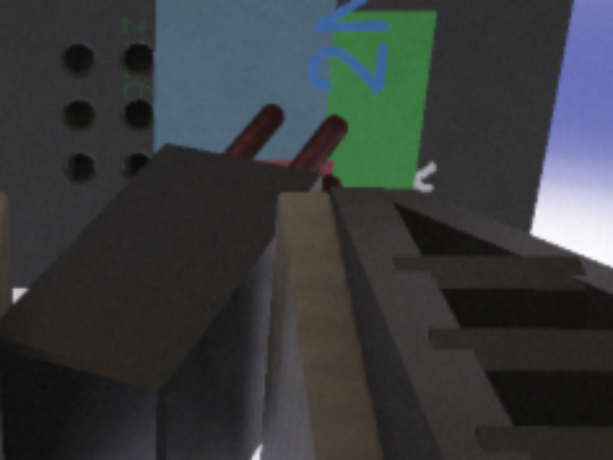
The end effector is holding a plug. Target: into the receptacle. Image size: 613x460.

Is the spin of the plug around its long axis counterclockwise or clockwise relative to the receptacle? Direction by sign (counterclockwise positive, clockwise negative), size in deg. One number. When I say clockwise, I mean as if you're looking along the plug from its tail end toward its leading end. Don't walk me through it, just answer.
0.0
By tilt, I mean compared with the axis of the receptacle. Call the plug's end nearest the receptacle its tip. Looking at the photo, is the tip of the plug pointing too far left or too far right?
It's pointing too far right.
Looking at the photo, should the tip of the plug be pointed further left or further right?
It should be pointed further left.
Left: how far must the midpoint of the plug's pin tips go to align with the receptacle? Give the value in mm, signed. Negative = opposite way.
10.5
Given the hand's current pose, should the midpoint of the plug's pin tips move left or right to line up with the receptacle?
left
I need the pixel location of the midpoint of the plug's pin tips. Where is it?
(299, 179)
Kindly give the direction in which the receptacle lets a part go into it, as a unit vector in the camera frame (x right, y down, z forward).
[0.06, -0.59, 0.80]
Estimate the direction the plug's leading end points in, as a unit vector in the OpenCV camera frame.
[0.46, -0.54, 0.70]
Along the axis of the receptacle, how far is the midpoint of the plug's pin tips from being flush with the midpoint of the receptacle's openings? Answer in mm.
8.1 mm
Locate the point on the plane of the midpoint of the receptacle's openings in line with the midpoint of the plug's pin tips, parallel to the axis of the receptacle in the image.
(288, 115)
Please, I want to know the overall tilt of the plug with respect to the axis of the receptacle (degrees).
23.8 deg
